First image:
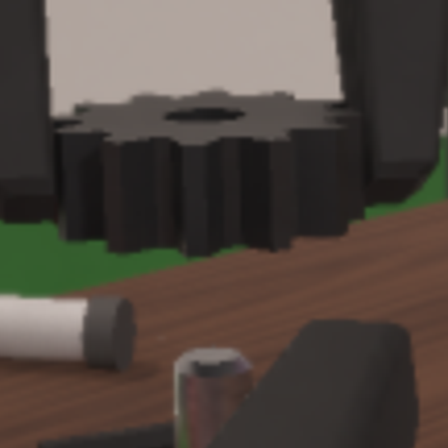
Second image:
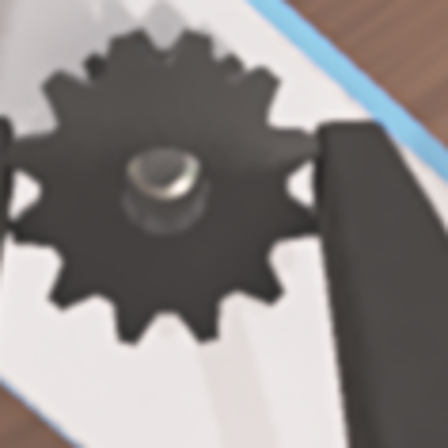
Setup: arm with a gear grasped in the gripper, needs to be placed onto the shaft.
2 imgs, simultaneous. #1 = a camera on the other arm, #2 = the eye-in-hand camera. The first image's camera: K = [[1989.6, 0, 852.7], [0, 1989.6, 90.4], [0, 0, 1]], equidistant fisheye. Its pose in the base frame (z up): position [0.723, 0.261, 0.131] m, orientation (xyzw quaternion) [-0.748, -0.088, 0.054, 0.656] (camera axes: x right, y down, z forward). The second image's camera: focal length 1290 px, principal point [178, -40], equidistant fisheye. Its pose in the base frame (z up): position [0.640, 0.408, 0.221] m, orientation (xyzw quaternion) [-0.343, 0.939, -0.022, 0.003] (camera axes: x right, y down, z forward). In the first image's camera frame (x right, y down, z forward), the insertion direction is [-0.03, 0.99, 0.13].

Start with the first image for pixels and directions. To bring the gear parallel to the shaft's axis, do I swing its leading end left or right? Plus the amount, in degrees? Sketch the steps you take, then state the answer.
Leading end at [207, 220]
10 mm back along its center line: [204, 114]
If it were straight, that would be at [205, 114]
The difference has a component of 1.4 px left
At about 10.64 px/mm, that's 1.4 / 10.64 = 0.1 mm
Its back end leans asin(0.1 / 10) = 1° that way, so its leading end points right
So: Left, 1°

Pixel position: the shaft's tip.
[211, 354]

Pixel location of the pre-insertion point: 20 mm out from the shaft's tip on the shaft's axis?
[206, 146]

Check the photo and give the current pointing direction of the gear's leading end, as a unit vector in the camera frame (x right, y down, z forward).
[-0.03, 0.99, 0.15]

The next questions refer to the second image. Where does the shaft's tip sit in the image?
[162, 164]

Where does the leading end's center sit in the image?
[162, 179]

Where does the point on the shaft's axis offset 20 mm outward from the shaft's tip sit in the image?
[162, 188]

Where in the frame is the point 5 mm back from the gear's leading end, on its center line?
[163, 185]

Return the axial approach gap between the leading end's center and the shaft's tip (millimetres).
13.0 mm

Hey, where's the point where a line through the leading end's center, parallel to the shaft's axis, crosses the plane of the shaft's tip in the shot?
[162, 164]

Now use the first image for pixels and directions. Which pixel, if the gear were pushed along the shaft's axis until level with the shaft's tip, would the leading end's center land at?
[211, 354]

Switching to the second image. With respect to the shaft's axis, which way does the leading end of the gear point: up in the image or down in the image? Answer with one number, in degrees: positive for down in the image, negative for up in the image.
1
